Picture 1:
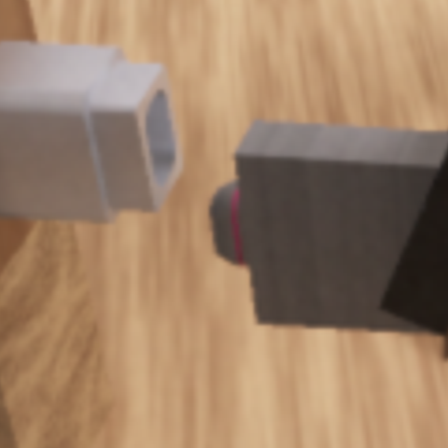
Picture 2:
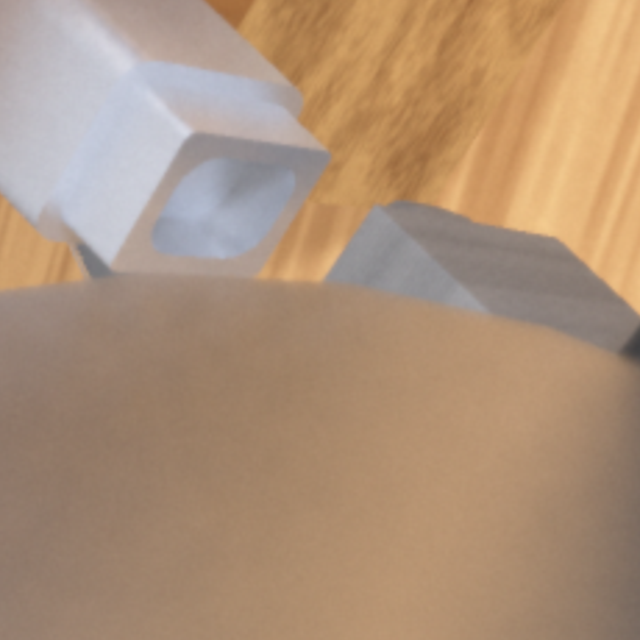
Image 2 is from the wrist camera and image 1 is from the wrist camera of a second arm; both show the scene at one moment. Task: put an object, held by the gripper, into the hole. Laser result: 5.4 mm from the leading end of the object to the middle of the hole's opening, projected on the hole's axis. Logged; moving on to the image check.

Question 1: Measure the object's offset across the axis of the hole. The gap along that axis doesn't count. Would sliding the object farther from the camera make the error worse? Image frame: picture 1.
Yes
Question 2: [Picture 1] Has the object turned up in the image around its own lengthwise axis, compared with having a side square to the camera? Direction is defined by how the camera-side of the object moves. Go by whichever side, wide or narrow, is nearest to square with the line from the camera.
no
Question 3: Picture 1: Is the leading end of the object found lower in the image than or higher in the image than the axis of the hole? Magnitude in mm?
11.5 mm lower
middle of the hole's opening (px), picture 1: (160, 138)
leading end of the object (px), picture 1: (219, 221)
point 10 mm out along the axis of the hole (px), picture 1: (231, 142)
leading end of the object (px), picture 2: (399, 235)
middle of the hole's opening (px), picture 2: (225, 209)
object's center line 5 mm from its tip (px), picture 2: (435, 270)
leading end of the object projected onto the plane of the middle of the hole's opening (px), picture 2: (359, 197)
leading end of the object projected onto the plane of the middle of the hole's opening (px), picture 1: (182, 219)
